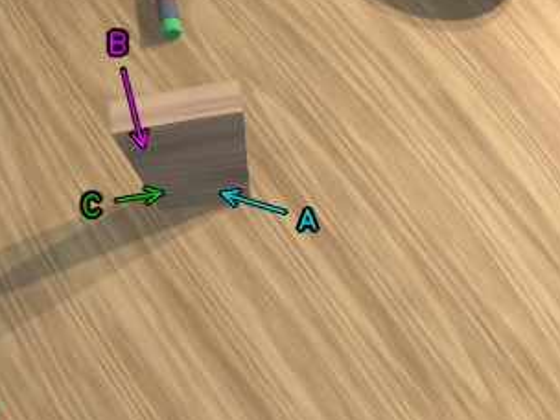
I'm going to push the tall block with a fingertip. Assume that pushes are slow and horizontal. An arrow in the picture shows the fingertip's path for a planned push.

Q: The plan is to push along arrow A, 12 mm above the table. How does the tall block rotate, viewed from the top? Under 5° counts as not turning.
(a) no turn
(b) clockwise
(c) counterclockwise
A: c
